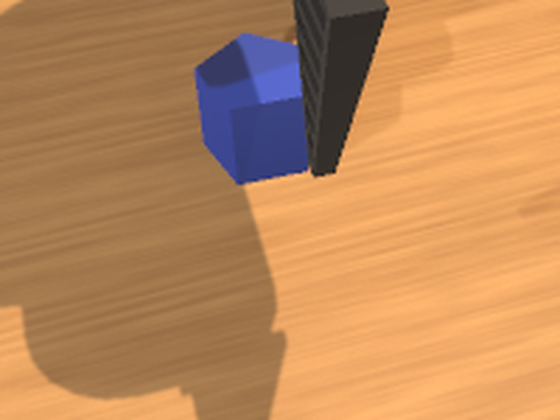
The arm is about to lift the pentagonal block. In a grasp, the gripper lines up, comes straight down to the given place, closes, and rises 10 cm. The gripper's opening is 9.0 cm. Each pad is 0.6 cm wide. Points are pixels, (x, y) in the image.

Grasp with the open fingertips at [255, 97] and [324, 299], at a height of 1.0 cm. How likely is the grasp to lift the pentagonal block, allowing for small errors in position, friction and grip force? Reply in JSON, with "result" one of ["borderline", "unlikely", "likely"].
{"result": "unlikely"}
